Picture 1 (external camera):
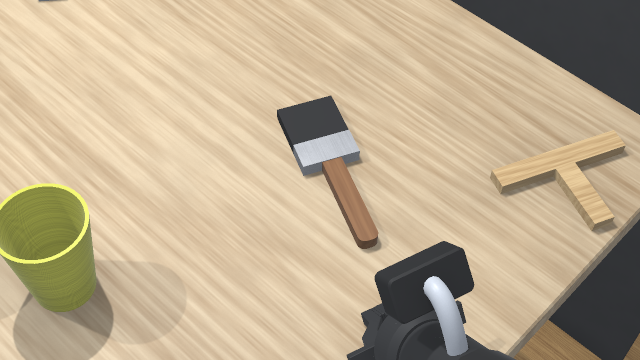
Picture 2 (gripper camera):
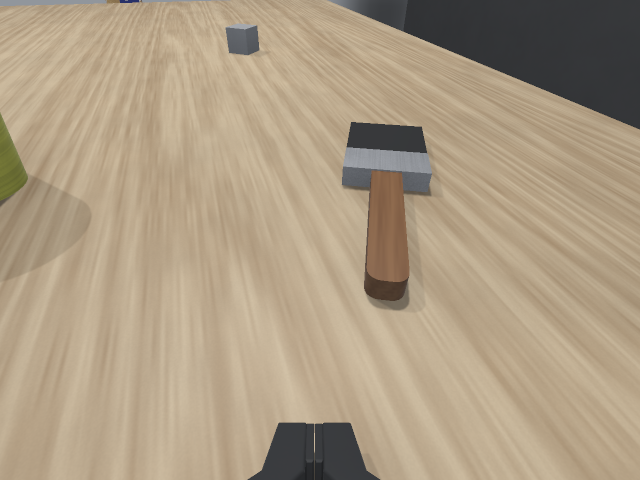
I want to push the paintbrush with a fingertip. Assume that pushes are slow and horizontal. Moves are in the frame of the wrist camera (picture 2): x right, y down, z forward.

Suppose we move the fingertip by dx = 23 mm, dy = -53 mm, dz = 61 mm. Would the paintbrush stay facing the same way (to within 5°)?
Yes
